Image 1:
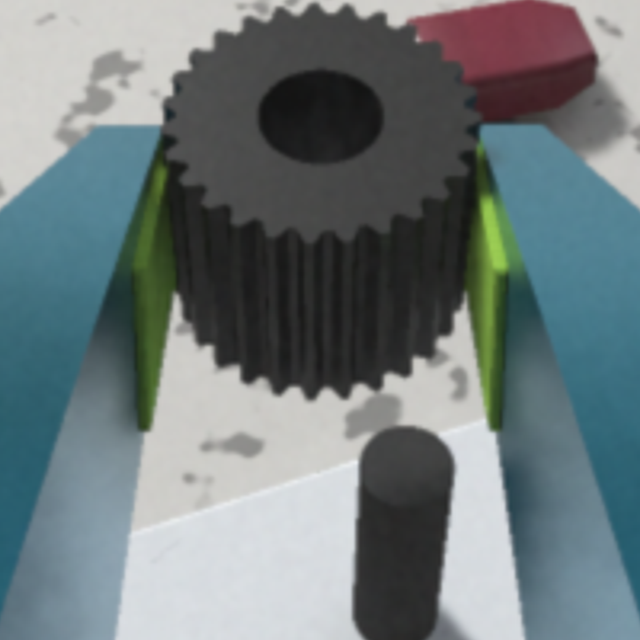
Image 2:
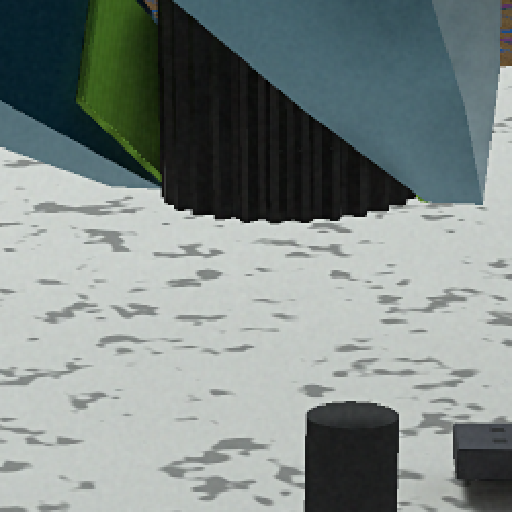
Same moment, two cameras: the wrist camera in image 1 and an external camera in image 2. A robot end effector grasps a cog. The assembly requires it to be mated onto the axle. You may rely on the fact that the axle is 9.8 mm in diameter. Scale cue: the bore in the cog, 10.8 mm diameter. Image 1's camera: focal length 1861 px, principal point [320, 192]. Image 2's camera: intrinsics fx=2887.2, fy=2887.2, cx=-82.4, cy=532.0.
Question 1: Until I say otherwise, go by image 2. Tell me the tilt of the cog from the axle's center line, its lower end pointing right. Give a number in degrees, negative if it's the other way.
1.0
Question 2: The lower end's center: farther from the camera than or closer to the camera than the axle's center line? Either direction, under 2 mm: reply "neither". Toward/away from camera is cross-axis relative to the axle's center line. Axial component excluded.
Farther
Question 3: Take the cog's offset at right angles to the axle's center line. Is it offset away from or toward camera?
Away
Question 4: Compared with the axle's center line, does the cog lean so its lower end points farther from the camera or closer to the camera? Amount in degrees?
Farther, 1.5°
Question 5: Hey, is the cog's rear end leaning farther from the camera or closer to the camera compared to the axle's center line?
Closer
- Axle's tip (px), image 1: [407, 465]
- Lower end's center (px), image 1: [320, 279]
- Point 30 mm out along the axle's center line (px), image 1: [422, 280]
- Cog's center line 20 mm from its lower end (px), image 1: [320, 140]
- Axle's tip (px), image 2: [352, 415]
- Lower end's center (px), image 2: [289, 191]
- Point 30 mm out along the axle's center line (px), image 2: [358, 132]
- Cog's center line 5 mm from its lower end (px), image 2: [288, 145]
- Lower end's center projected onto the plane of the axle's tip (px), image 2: [286, 391]
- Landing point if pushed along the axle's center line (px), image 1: [318, 413]
